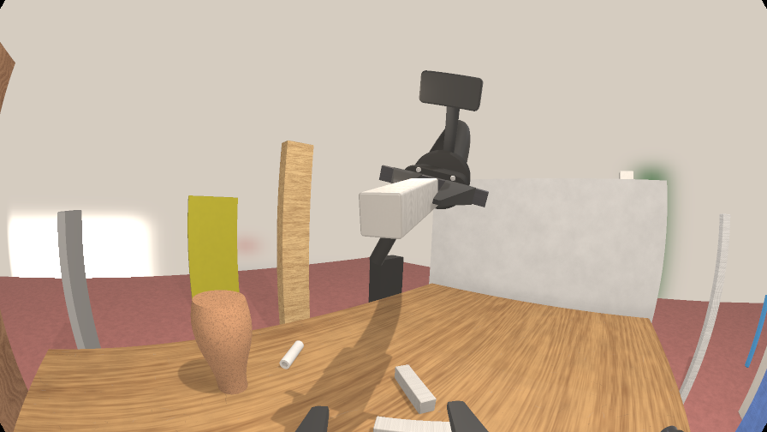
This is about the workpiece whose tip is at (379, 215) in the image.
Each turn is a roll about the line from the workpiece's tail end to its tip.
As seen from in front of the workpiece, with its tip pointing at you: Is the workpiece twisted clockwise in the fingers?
no

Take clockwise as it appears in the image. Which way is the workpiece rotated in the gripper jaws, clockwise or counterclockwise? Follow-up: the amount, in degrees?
13.6° counterclockwise

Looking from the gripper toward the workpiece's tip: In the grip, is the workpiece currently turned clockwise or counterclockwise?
clockwise
